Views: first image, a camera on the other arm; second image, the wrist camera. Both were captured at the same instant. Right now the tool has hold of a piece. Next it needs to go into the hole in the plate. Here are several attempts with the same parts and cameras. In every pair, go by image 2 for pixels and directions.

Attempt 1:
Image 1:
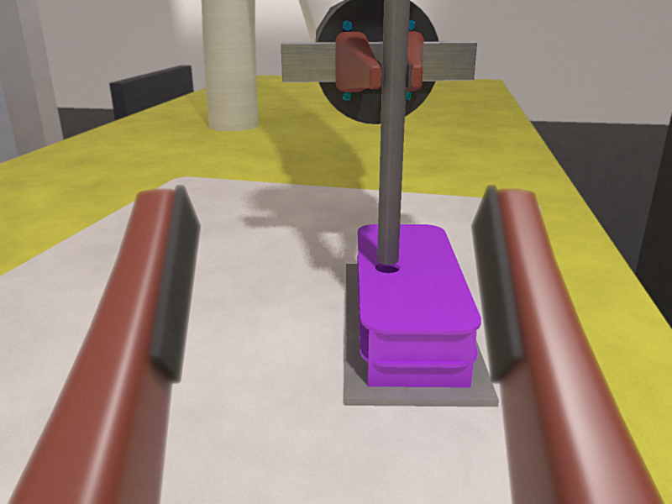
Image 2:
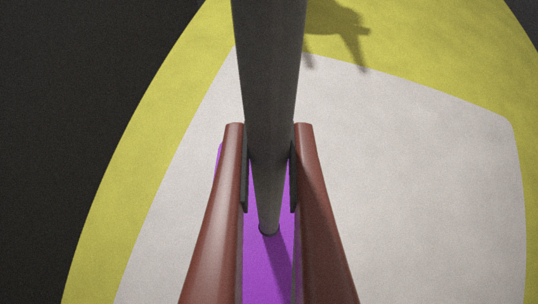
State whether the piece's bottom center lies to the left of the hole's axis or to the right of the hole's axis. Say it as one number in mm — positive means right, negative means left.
0
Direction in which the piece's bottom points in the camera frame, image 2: [0.00, 0.47, 0.88]
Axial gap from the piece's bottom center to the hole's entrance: 4 mm

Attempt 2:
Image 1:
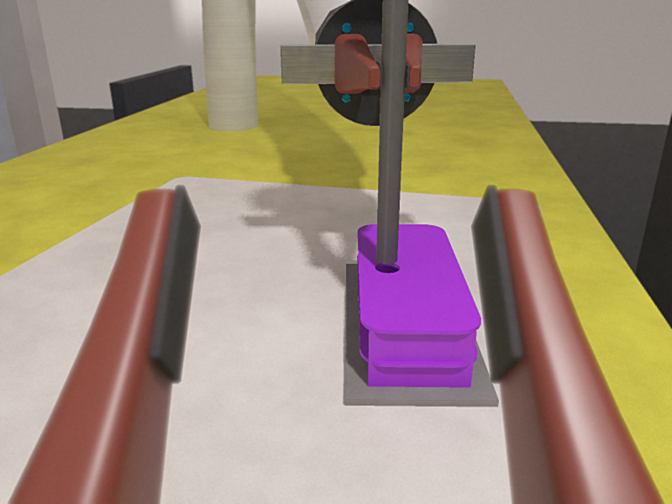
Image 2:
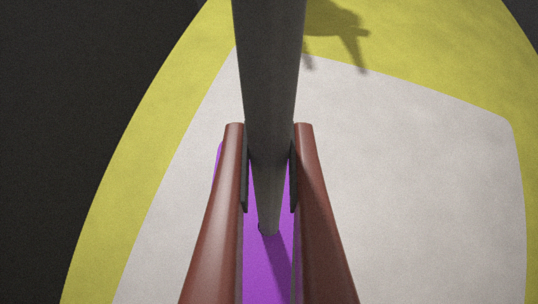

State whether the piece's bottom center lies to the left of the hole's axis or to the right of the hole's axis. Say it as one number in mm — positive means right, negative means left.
0
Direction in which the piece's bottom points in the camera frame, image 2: [0.00, 0.48, 0.88]
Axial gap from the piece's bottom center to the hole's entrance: 4 mm

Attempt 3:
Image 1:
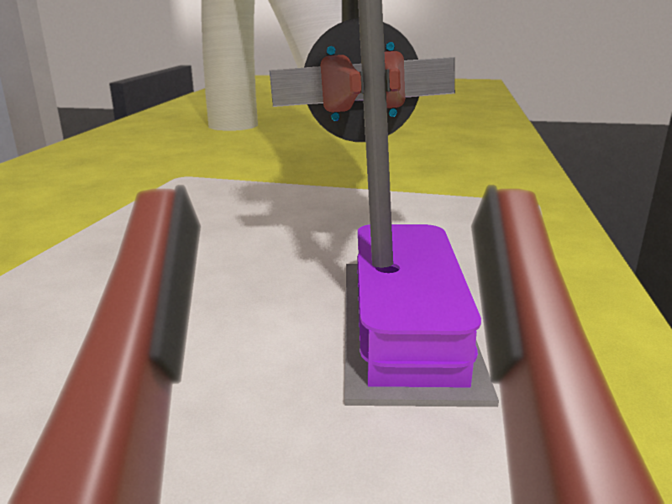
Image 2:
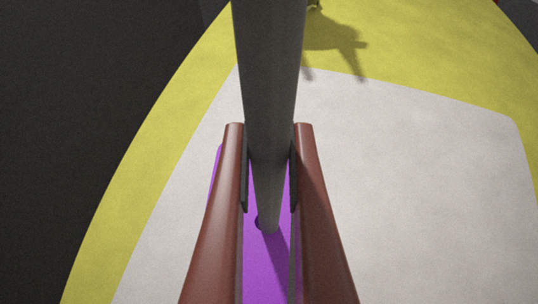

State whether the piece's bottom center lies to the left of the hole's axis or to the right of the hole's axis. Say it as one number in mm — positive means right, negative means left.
2
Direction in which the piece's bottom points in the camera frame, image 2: [0.00, 0.47, 0.88]
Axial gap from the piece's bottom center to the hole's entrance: 1 mm

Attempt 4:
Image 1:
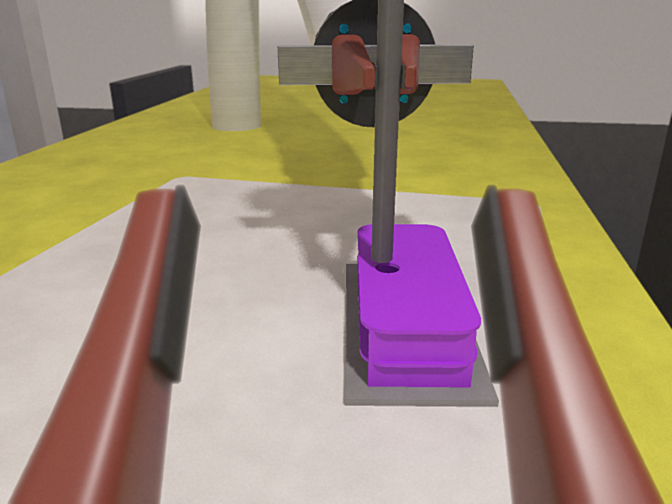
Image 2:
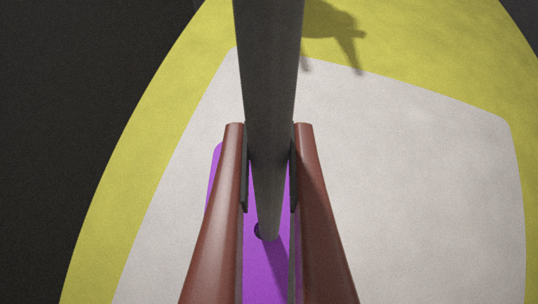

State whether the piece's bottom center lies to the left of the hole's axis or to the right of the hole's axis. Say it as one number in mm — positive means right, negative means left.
3
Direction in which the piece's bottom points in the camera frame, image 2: [0.00, 0.51, 0.86]
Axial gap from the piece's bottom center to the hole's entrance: 4 mm

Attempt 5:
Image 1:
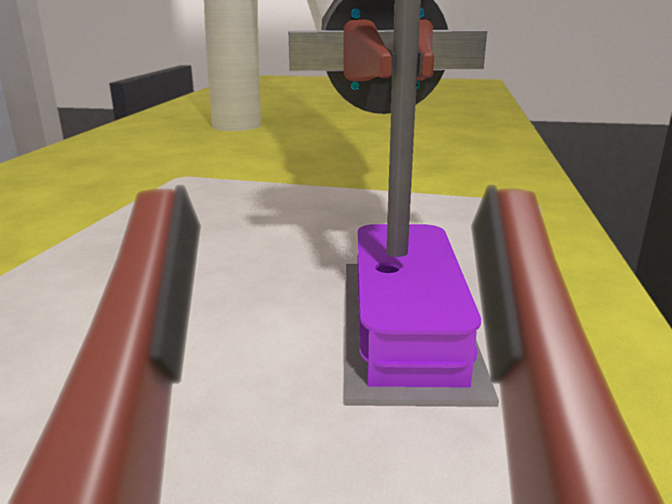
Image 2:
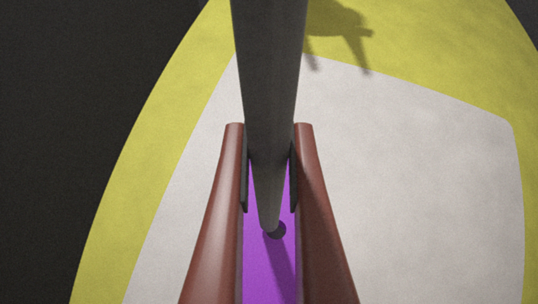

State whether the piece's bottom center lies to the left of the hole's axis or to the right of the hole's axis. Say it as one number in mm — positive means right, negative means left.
-4
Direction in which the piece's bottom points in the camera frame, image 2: [0.00, 0.46, 0.89]
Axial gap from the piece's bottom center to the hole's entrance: 9 mm

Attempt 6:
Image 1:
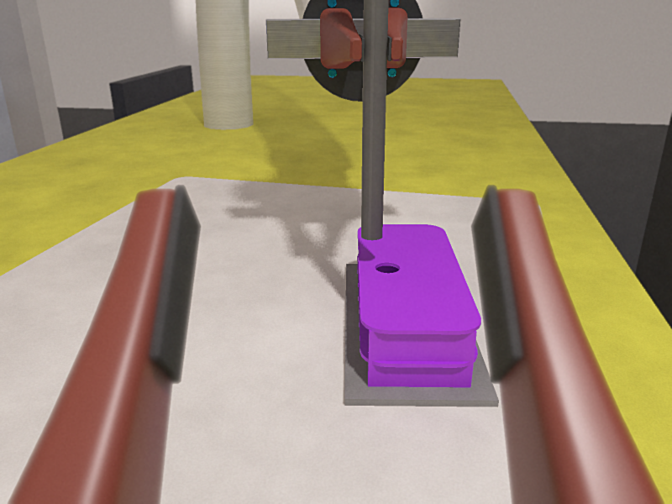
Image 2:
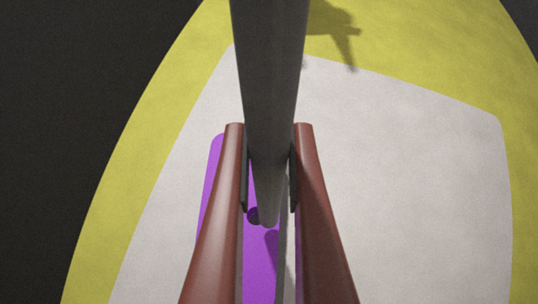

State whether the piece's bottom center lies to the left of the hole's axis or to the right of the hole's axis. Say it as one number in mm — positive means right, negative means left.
8
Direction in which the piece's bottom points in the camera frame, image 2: [0.00, 0.44, 0.90]
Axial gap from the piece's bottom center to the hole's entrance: 15 mm
